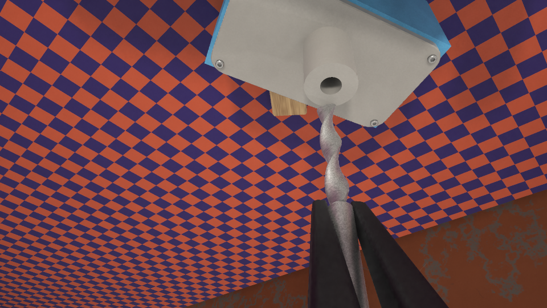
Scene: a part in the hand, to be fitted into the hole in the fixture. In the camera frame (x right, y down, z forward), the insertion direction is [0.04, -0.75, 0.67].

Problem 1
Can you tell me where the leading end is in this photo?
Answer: (326,107)

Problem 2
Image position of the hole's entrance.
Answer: (330,86)

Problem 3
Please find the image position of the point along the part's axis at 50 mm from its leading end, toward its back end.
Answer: (339,202)

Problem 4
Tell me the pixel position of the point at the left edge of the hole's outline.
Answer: (320,87)

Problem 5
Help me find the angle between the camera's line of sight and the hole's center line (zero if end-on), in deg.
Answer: 37.8°

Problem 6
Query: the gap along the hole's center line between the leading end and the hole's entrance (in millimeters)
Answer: 0.3 mm

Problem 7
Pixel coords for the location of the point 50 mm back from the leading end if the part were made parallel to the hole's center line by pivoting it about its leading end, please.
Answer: (334,201)

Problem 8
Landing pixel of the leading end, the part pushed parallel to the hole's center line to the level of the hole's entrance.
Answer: (326,107)

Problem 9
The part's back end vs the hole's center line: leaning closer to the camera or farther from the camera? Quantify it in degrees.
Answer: farther, 0.9°

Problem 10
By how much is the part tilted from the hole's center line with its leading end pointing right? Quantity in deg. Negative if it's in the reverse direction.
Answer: -1.8

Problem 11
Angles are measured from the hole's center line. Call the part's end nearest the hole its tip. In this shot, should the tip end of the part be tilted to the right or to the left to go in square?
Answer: It should be tilted to the right.

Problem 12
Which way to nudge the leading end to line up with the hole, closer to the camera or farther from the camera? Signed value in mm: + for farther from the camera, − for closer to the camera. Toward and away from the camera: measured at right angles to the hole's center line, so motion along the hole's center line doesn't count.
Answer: -11.5

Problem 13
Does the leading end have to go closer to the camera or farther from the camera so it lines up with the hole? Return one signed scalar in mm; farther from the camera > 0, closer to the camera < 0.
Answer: -11.5
